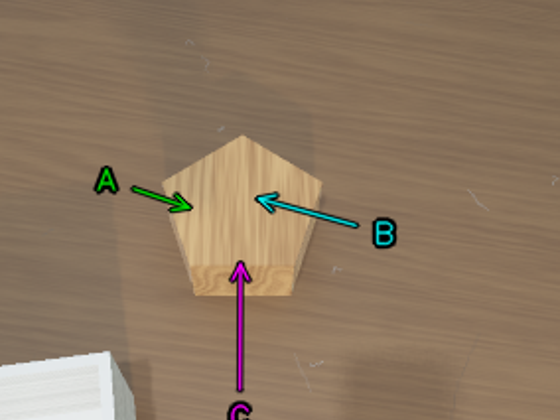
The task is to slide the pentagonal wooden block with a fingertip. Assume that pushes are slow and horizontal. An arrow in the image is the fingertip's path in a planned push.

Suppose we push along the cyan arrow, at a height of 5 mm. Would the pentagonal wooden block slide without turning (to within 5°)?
No.
